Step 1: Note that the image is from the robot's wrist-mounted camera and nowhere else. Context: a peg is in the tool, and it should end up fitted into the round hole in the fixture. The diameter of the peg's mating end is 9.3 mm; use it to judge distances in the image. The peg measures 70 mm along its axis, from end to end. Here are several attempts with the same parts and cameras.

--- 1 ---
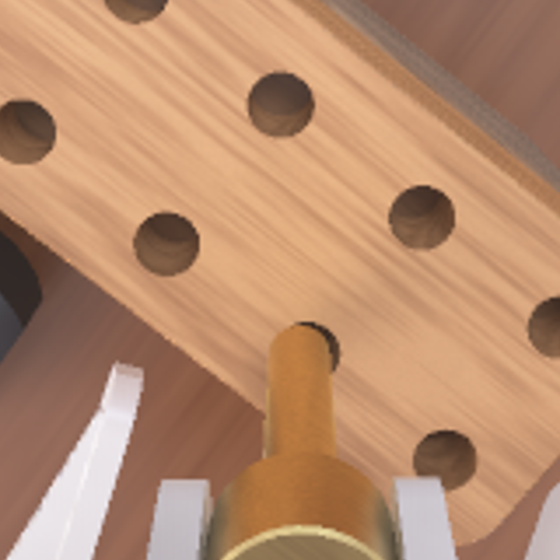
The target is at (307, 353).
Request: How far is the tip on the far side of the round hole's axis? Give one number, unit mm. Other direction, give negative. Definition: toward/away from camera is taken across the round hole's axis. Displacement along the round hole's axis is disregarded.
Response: -1
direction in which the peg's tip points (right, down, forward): [0.00, -0.13, 0.99]

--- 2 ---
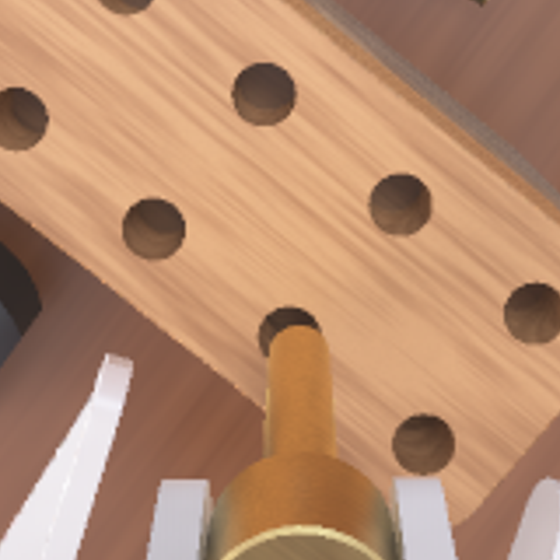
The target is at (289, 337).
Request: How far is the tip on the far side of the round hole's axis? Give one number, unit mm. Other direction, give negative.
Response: 0
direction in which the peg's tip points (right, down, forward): [0.00, -0.13, 0.99]

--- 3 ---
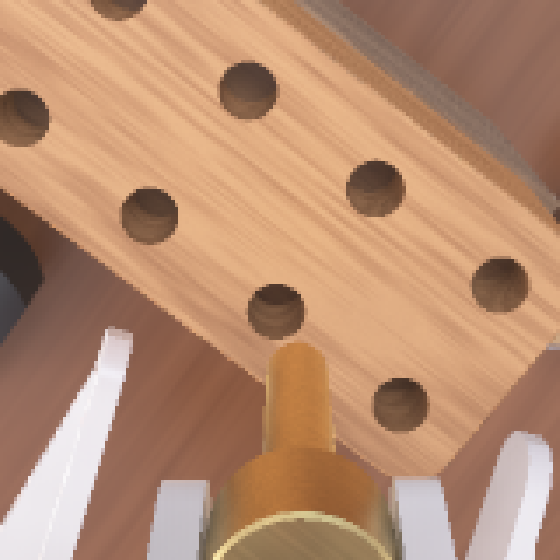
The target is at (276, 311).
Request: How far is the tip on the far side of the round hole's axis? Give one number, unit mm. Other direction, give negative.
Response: 0
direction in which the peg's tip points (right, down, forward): [-0.01, -0.07, 1.00]

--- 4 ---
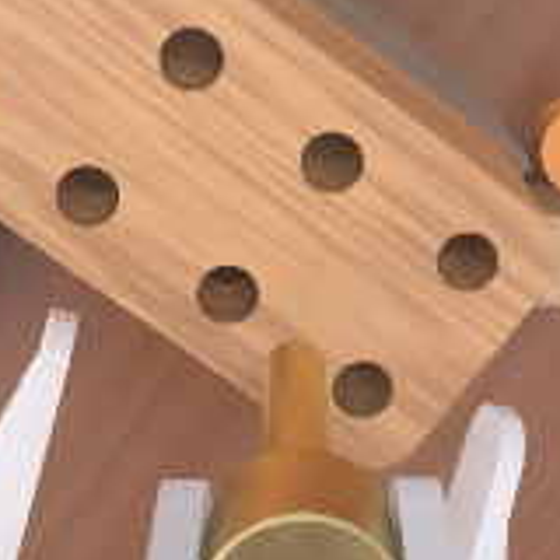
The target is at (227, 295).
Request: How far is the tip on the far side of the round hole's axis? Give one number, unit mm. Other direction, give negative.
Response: 7
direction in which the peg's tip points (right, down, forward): [-0.01, -0.08, 1.00]

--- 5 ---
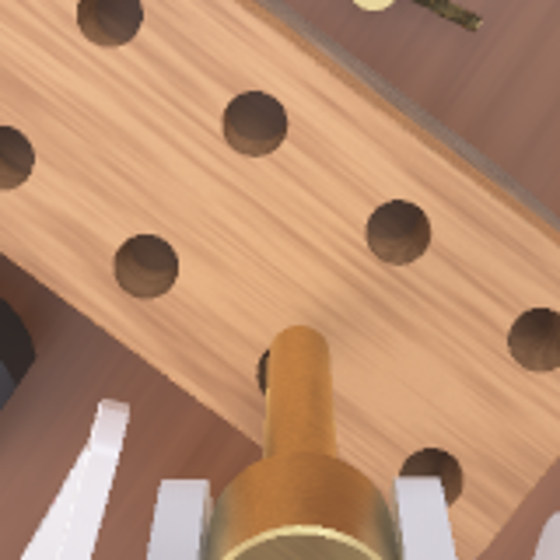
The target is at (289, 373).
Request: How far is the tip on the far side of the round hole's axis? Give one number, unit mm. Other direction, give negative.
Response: -4
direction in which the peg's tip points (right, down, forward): [0.00, -0.13, 0.99]

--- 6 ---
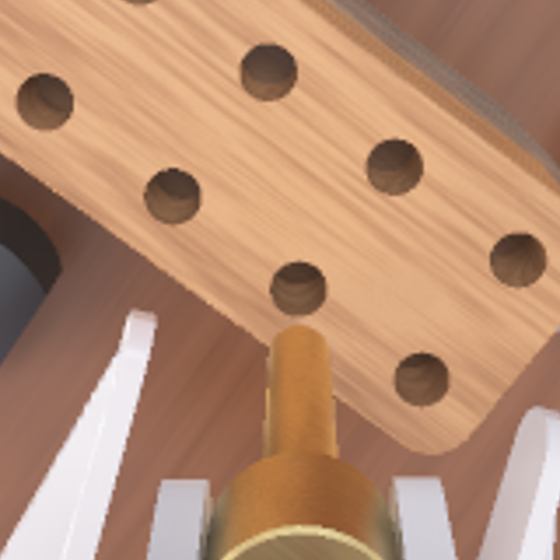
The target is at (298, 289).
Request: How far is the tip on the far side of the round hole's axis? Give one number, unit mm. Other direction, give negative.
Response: 0
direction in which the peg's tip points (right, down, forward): [0.00, -0.13, 0.99]

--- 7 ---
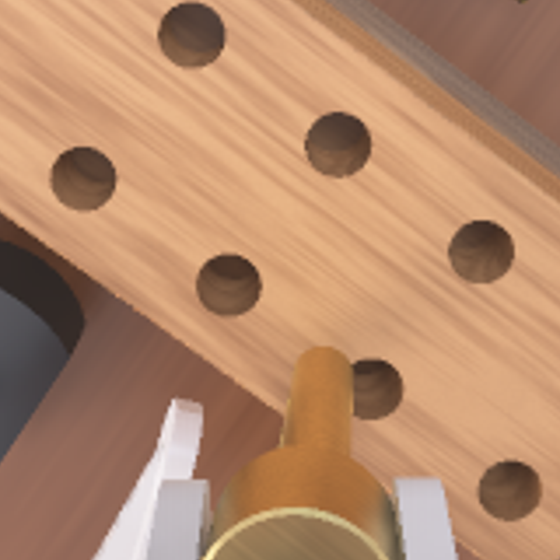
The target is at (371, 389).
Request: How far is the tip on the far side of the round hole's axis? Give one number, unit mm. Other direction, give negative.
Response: -4
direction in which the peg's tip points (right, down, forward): [0.06, -0.06, 1.00]

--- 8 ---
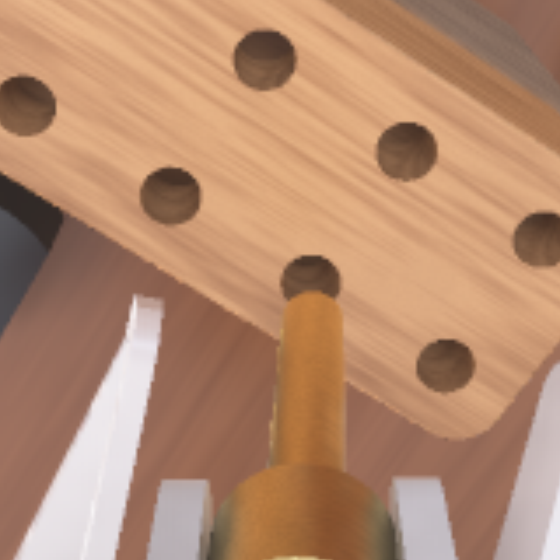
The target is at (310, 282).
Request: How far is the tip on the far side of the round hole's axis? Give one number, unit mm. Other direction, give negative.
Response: -3
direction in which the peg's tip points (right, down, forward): [0.03, -0.24, 0.97]
